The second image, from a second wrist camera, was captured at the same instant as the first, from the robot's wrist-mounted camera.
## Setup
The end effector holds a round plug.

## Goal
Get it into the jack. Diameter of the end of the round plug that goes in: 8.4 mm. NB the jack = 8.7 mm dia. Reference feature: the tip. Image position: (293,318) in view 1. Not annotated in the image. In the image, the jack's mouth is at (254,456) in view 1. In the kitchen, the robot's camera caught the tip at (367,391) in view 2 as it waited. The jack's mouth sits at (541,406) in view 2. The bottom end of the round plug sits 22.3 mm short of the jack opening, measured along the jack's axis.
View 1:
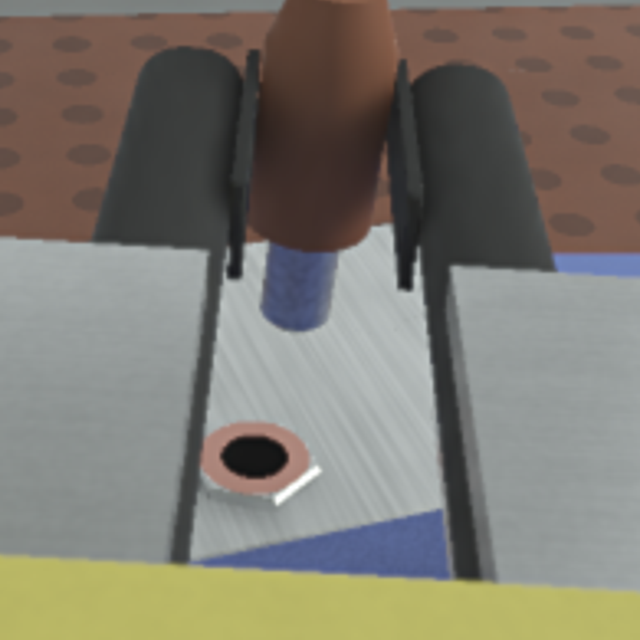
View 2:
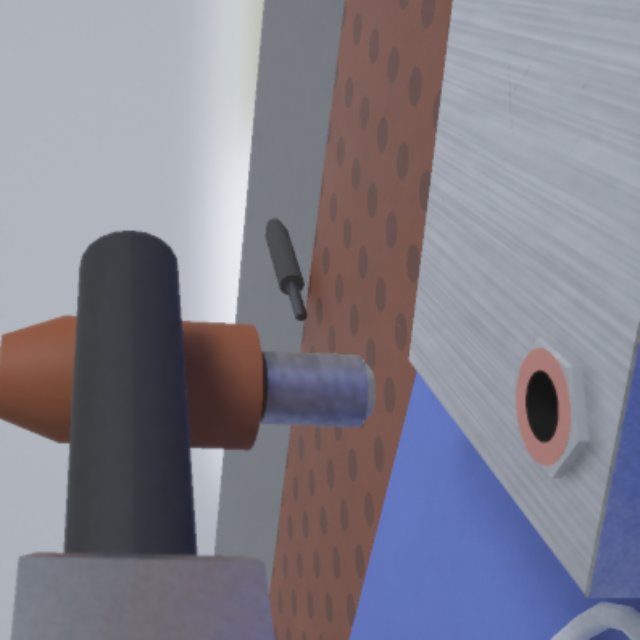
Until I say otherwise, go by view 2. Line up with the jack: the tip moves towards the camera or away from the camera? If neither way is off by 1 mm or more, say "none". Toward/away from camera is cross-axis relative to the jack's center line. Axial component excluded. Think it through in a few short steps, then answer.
View 2: tip at (367,391), jack at (541,406)
View 1: tip at (293,318), jack at (254,456)
Let g be the gap along the axis, d the offset away from view 2's camera, and s the offset downward in view 2
s ≈ -1.6 mm
In view 2 it looks 18.7 mm out along the axis: 0.9 g + 0.43 d = 18.7
In view 1 it looks 3.6 mm across the axis (right is positive): -0.73 d - 0.68 s = 3.6
Solving: g = 22.4 mm, d = -3.4 mm
Answer: Away
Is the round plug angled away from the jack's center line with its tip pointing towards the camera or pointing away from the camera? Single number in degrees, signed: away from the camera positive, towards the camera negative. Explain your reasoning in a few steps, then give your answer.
If it were straight, the round plug would be seen about 74° from end-on
It's seen about 71° from end-on
Its tail end leans 74 - 71 = 3° towards the camera, so its tip points away from the camera
Answer: 3
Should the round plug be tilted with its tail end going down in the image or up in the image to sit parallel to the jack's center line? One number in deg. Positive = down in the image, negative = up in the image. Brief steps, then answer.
Tip at (367,391)
30 mm back along its center line: (111,380)
If it were straight, that would be at (110,390)
The difference has a component of 9.3 px up in the image
At about 8.76 px/mm, that's 9.3 / 8.76 = 1.1 mm
Its tail end leans asin(1.1 / 30) = 2° that way, so its tip points down in the image
Answer: 2
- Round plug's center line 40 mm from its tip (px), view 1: (337,9)
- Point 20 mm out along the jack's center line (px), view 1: (262,327)
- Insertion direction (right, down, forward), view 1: [-0.07, 0.87, 0.48]
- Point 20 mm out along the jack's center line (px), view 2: (378,405)
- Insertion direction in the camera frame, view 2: [1.00, 0.01, 0.04]
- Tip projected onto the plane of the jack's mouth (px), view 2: (554,392)
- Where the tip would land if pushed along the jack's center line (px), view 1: (282,464)
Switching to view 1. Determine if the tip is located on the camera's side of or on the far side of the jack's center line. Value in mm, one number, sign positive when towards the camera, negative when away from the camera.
1.1
